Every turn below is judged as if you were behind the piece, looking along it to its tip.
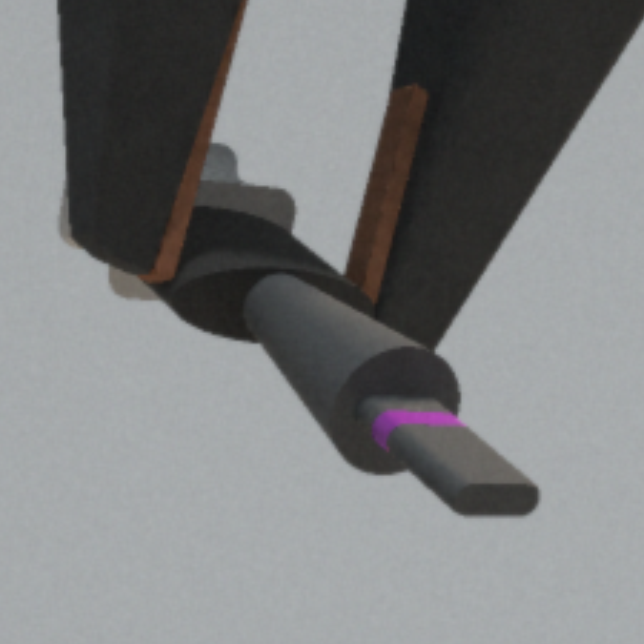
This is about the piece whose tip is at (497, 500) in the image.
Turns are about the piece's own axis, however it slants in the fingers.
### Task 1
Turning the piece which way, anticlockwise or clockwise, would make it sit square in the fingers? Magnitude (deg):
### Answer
anticlockwise, 18°
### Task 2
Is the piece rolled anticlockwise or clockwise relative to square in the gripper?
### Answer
clockwise
